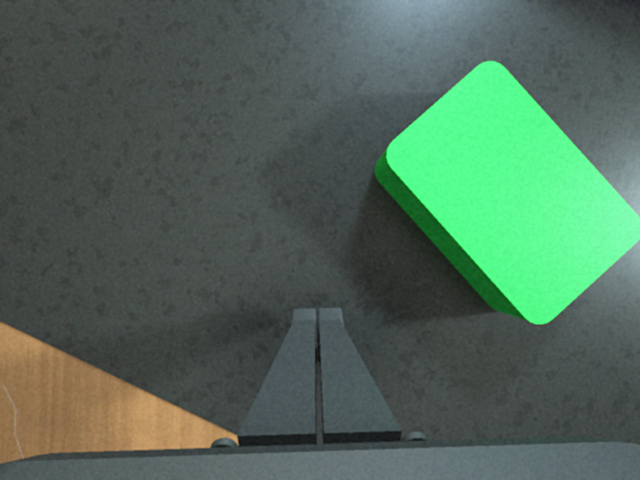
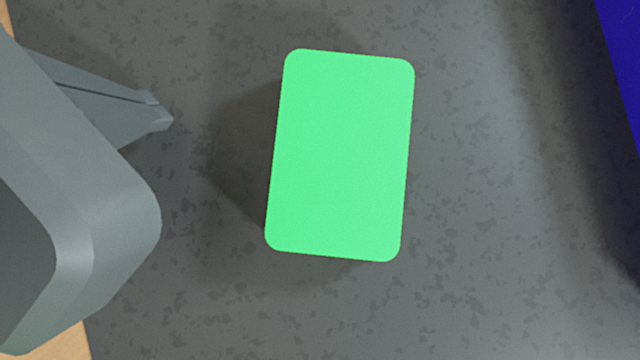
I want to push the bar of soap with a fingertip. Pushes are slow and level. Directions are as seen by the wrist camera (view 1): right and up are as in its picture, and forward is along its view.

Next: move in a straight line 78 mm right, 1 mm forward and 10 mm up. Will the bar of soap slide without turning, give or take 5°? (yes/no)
no

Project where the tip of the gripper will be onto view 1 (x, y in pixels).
(523, 288)
